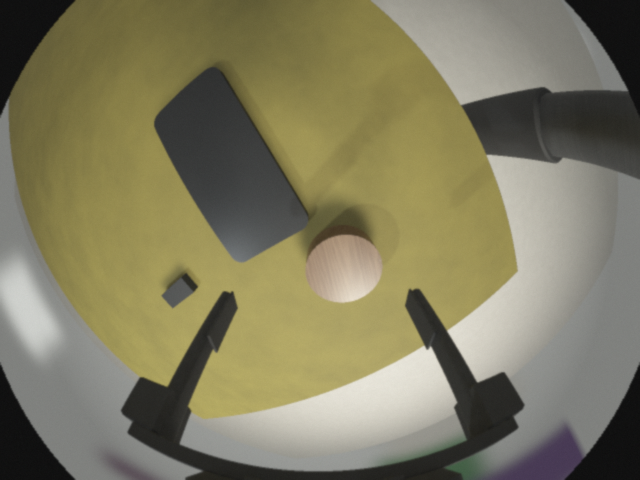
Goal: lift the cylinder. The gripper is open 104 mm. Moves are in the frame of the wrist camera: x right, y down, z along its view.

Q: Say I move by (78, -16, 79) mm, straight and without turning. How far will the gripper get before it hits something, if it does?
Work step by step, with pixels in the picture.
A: Path of the gripper's tip: (321, 301) to (400, 259)
Height above the table: 65 mm to -15 mm
After 60 mm, a finger hits the cylinder at (307, 280).
Answer: About 60 mm
